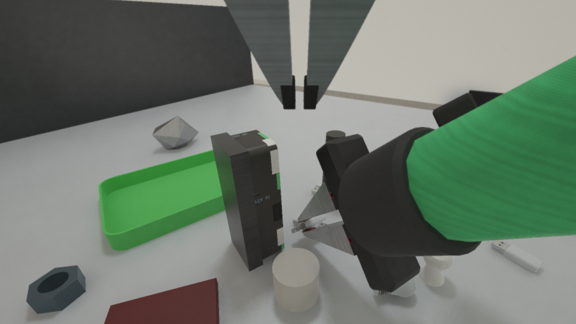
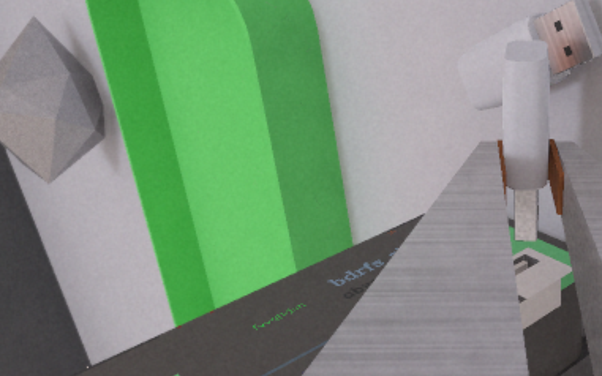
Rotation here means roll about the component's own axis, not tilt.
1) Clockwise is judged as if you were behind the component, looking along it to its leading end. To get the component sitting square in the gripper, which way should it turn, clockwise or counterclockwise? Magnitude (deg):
7 degrees counterclockwise
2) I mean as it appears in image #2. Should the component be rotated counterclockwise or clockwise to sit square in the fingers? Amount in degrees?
7 degrees counterclockwise
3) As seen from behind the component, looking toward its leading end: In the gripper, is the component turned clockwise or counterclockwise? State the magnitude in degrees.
7 degrees clockwise
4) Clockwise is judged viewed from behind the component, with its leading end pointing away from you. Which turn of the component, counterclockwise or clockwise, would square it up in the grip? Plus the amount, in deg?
7 degrees counterclockwise
